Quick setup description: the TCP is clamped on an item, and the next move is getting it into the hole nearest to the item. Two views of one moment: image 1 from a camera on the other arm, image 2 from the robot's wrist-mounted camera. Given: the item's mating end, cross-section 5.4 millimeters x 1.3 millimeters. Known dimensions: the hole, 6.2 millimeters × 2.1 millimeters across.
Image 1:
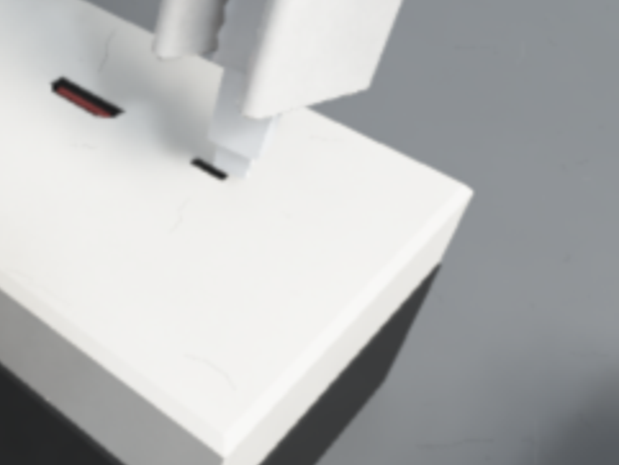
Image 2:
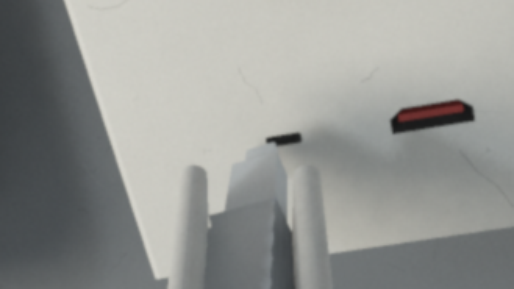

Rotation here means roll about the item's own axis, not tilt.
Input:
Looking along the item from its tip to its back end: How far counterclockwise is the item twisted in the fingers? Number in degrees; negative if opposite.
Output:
-22
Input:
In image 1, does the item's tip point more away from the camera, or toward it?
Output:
Away
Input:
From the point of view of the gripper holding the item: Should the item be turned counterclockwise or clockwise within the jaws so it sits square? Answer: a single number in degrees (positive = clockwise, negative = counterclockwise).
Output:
22
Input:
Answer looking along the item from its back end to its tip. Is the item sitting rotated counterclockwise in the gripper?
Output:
Yes
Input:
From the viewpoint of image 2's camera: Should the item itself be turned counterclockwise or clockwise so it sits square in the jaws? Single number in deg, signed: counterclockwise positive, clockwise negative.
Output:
-22
